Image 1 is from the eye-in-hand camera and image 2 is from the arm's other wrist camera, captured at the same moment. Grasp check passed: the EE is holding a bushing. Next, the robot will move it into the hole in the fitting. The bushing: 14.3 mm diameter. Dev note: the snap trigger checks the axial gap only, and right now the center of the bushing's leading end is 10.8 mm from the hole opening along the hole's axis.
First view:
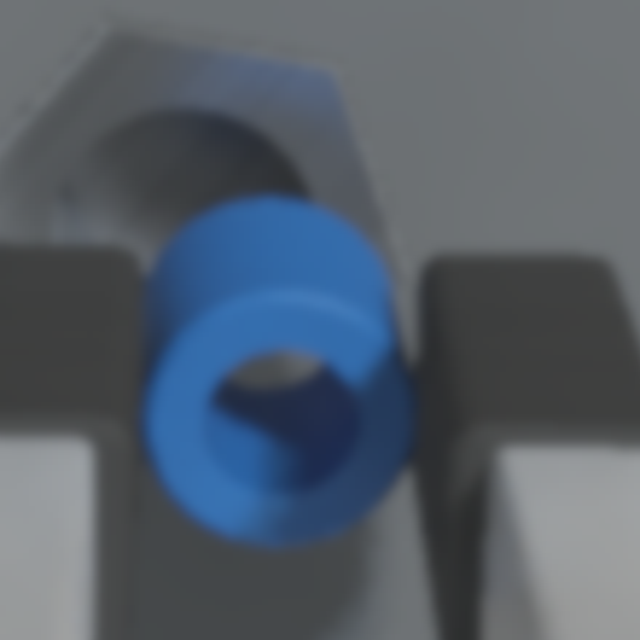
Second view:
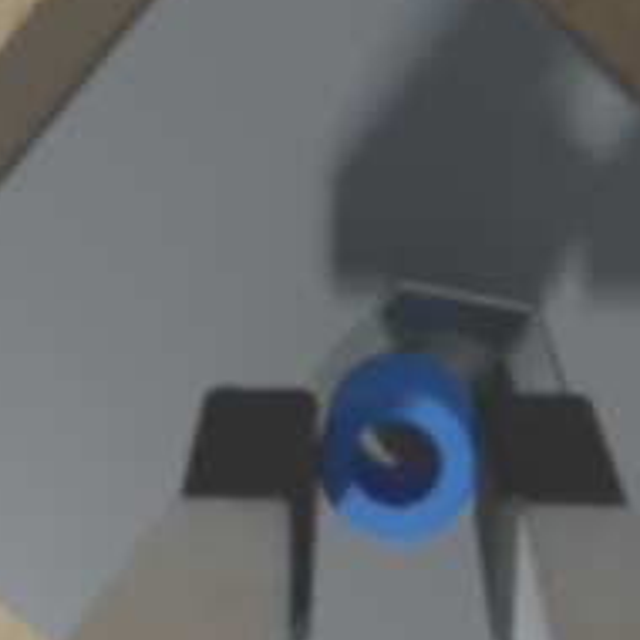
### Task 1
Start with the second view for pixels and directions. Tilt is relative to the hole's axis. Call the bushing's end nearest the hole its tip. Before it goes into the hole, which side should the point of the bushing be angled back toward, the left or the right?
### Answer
It should be angled back toward the left.
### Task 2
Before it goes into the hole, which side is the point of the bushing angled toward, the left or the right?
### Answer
It's angled toward the right.
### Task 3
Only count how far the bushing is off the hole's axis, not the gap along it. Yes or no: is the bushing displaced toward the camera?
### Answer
Yes
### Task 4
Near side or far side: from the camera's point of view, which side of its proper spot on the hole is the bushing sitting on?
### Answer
Near side
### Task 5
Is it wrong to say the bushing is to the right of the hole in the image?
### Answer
Yes
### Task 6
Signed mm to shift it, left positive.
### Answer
-4.4 mm
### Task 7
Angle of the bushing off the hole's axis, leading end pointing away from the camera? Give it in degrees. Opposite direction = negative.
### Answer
2.7
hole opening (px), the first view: [185, 234]
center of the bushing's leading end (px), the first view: [266, 320]
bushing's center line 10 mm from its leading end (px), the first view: [276, 390]
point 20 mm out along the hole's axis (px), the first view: [182, 350]
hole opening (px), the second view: [443, 405]
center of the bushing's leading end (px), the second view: [400, 423]
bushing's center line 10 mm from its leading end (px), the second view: [397, 450]
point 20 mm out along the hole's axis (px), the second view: [452, 468]
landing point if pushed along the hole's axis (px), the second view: [398, 391]
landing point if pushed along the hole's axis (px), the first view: [263, 259]
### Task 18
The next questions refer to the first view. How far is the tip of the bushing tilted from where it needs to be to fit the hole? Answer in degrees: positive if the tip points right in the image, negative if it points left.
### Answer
-2.3°
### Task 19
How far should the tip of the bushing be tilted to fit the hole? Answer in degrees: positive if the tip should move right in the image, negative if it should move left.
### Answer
+2.3°
